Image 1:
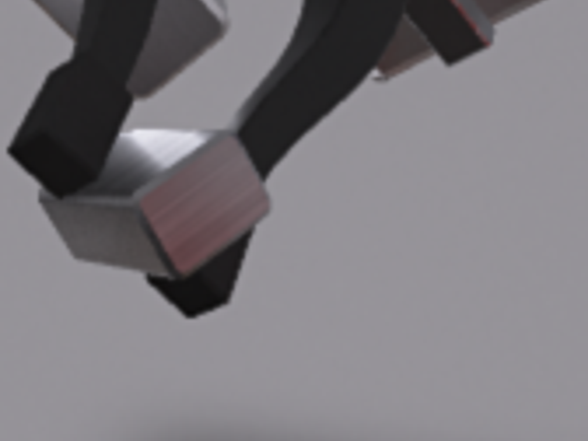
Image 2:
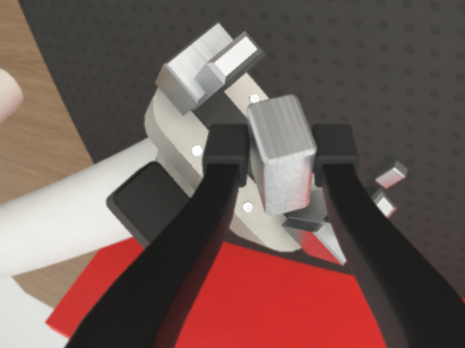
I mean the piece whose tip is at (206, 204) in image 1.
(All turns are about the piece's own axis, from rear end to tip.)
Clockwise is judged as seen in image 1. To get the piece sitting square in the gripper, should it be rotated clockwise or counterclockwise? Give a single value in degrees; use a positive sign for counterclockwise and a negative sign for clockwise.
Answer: 16.6

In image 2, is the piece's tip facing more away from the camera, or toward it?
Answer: Away
